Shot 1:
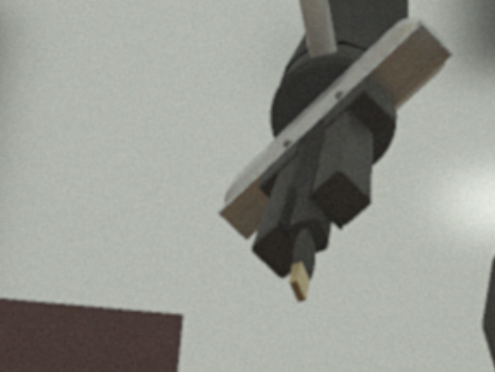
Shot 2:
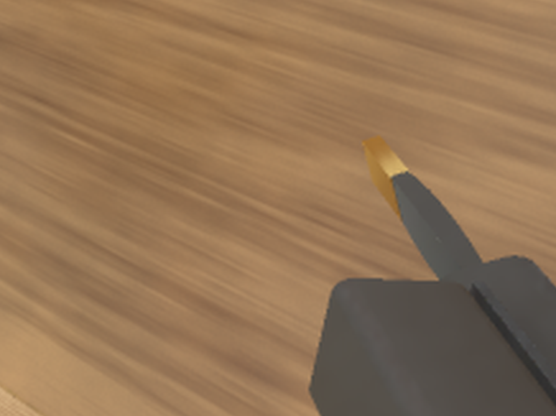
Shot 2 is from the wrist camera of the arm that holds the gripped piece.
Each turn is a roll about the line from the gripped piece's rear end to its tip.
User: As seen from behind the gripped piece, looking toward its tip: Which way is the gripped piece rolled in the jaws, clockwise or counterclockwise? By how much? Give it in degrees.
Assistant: Counterclockwise, 23.0 degrees
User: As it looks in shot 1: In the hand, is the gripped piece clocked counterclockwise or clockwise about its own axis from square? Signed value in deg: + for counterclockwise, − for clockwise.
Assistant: -23.0
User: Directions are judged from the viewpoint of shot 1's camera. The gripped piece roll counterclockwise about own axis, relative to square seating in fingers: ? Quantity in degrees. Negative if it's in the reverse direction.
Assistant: -23.0
